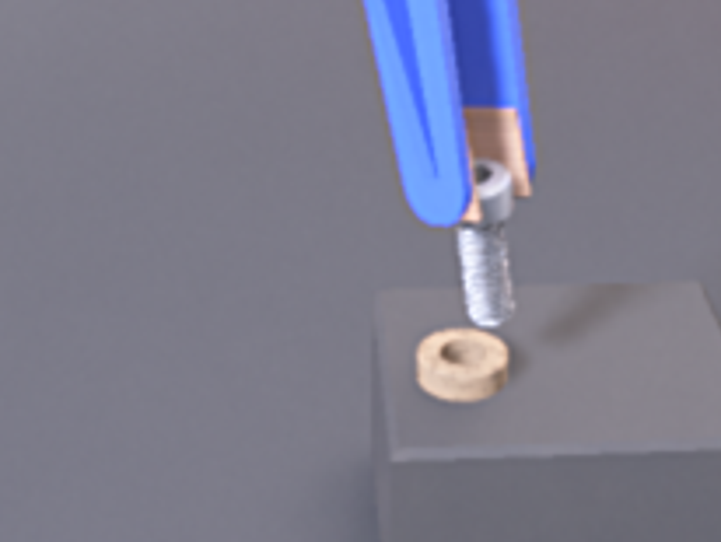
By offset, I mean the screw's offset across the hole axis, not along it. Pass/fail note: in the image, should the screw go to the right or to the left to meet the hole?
To the left
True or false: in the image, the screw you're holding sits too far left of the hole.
False
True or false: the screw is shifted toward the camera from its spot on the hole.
True
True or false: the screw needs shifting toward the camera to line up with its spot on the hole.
False
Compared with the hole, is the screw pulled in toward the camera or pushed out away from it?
Pulled in
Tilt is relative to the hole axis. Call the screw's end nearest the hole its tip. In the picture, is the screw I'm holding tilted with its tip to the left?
No
